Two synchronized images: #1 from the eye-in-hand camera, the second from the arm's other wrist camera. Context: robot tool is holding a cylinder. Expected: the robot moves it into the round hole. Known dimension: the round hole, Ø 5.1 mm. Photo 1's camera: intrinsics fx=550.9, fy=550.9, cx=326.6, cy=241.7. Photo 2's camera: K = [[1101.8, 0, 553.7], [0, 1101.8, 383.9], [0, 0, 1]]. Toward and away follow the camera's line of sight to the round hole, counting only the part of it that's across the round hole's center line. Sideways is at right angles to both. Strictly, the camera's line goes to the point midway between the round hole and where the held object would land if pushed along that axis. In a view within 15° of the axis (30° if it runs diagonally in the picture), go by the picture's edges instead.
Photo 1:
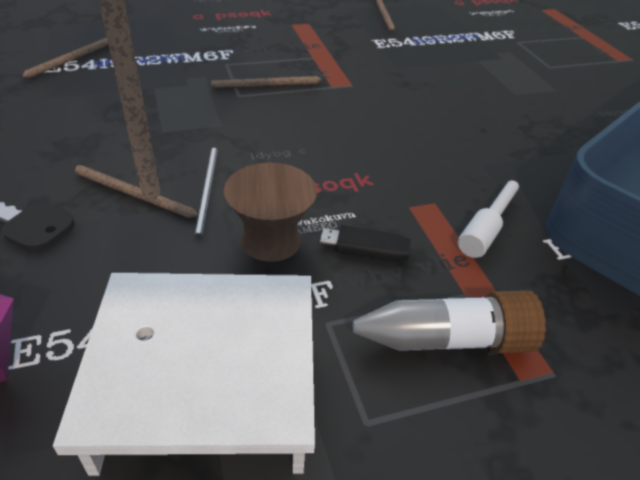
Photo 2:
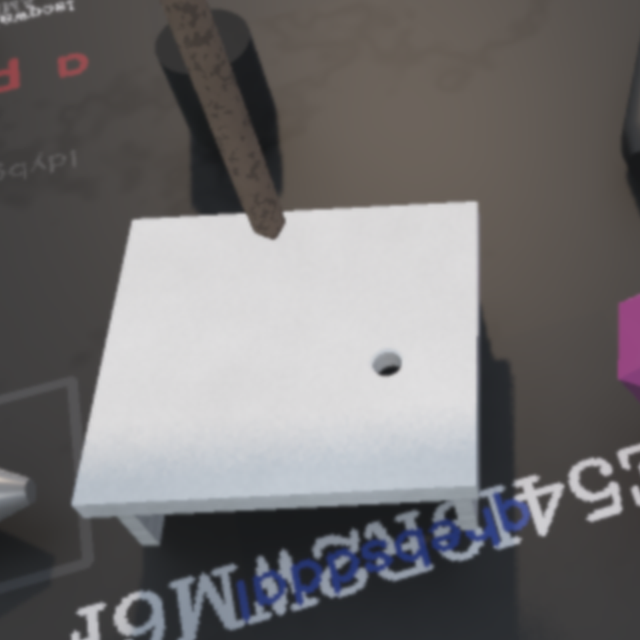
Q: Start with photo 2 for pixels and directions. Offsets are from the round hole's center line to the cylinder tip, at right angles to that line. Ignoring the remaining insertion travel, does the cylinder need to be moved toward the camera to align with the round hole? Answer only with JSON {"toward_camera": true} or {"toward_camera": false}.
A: {"toward_camera": false}

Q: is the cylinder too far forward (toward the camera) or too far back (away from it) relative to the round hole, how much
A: too far forward, 5.0 mm

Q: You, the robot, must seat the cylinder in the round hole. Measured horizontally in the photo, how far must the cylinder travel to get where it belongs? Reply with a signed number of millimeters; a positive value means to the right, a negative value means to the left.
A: +9.4 mm

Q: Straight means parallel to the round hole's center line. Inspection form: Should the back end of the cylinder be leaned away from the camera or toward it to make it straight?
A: The back end should be leaned 2° toward the camera.
